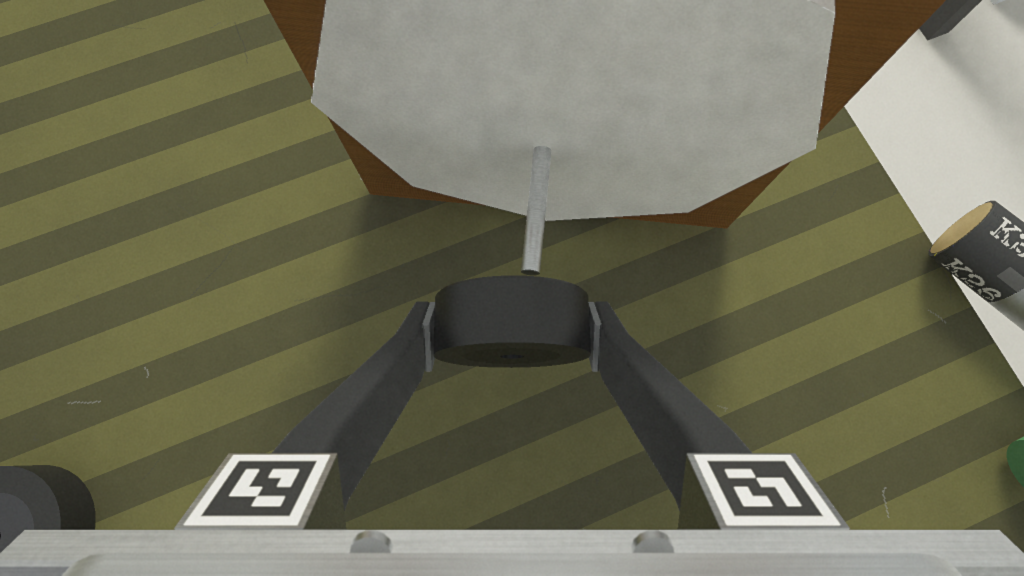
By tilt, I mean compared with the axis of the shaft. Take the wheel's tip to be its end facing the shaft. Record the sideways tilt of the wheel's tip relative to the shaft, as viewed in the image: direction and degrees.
Left, 6°

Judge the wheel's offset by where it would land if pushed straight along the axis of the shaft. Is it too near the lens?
No

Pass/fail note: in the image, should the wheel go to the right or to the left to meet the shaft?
To the right
